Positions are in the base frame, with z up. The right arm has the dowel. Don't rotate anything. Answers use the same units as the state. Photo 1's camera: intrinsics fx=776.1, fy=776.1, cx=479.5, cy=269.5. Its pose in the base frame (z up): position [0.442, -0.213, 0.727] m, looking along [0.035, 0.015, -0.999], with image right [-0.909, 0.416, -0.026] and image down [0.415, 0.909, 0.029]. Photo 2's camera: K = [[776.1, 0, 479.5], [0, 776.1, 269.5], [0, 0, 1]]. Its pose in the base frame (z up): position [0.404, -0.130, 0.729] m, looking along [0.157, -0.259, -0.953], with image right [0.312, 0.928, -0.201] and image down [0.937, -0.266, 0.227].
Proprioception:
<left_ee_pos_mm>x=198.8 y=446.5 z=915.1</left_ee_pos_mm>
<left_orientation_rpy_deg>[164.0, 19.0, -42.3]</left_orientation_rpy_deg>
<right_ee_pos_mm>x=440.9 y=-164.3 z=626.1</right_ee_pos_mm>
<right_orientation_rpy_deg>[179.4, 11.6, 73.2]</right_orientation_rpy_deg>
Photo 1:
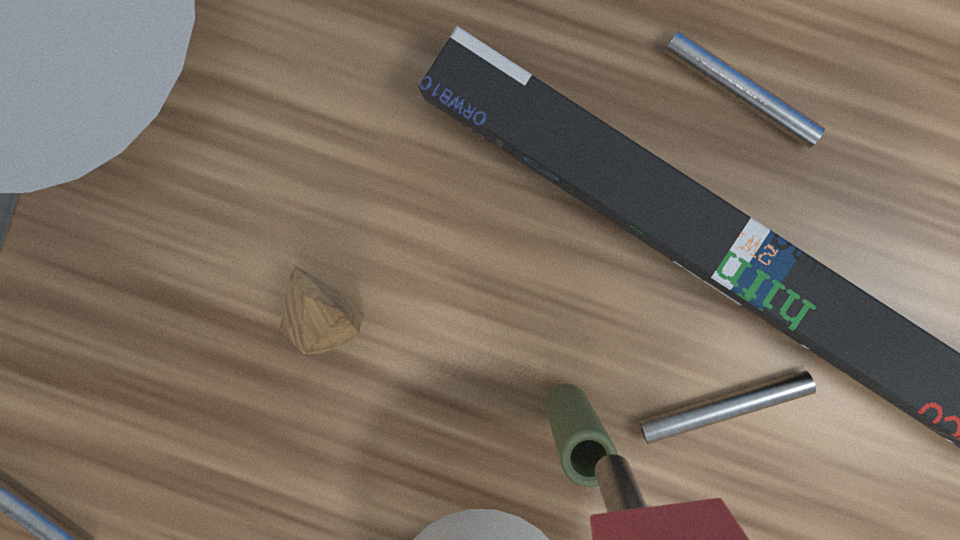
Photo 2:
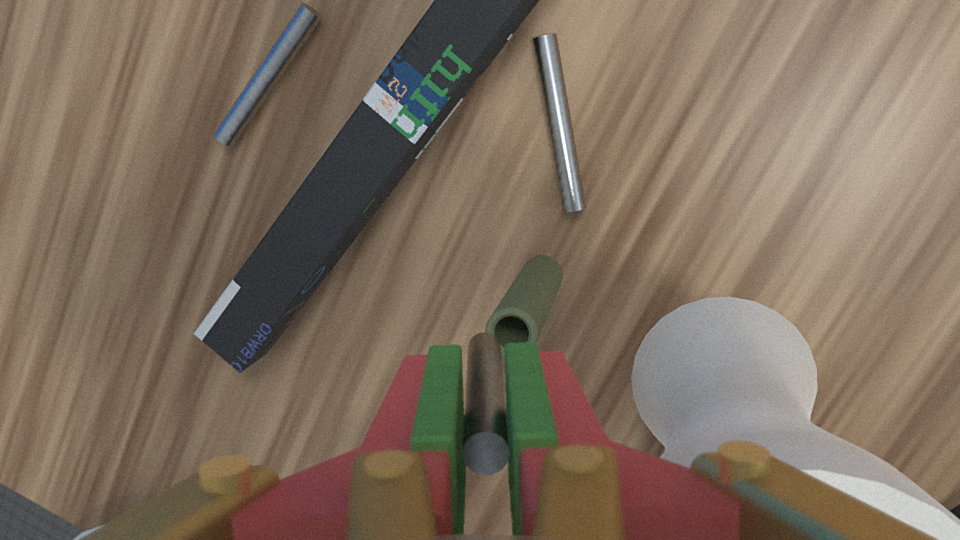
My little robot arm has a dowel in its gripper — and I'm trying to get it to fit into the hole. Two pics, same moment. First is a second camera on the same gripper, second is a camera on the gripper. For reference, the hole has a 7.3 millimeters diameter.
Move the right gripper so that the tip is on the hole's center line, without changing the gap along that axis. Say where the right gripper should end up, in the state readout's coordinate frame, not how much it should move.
x=443.8 y=-162.8 z=626.1
